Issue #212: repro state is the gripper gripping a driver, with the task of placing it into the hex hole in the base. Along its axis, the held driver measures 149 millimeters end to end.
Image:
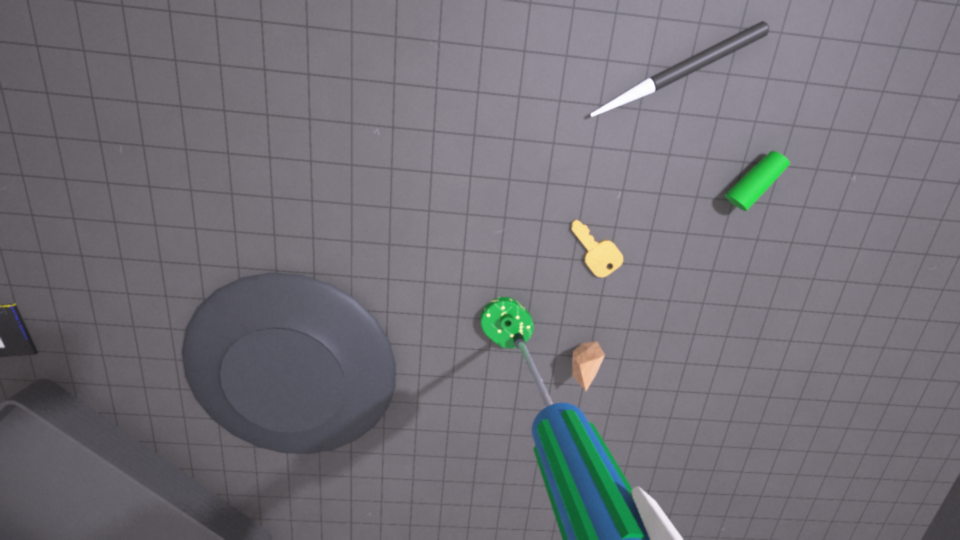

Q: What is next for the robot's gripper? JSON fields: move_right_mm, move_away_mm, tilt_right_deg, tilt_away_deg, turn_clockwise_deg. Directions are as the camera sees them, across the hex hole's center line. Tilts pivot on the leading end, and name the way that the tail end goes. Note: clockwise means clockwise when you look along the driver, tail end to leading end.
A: {"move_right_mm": -4.8, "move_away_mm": -8.0, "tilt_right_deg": -4, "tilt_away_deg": 7, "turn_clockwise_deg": 0}
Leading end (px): x=521, y=344
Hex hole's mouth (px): x=507, y=323
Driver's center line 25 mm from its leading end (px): x=530, y=363
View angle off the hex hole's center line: 27°
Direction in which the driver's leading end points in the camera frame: [-0.08, -0.21, 0.97]
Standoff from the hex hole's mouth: 12.2 mm
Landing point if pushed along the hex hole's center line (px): x=518, y=333
